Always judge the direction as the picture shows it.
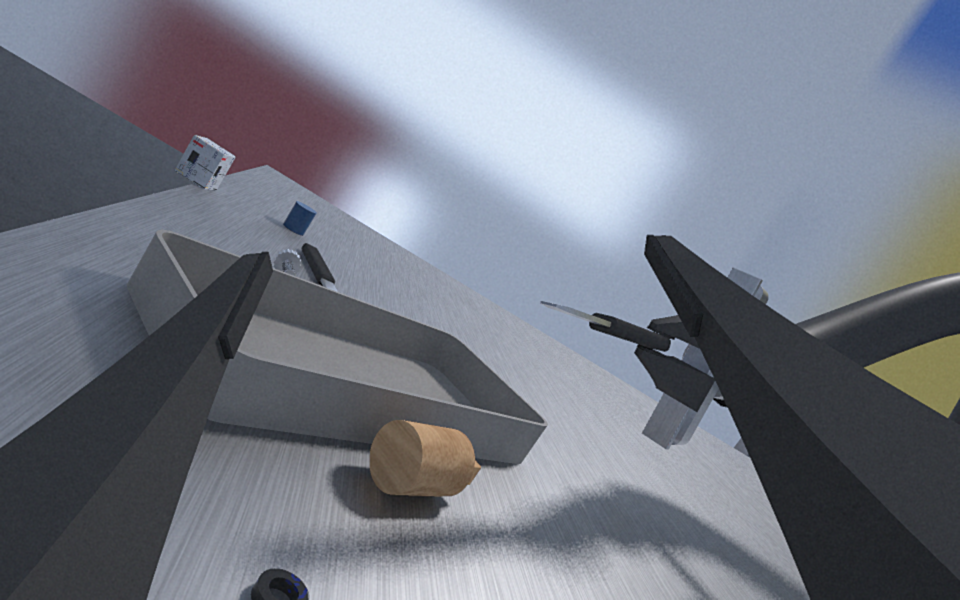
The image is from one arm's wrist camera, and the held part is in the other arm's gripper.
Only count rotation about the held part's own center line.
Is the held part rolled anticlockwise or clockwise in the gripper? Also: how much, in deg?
14° anticlockwise

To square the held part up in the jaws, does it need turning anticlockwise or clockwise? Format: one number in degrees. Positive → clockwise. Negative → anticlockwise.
14

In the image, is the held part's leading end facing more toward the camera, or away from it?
toward
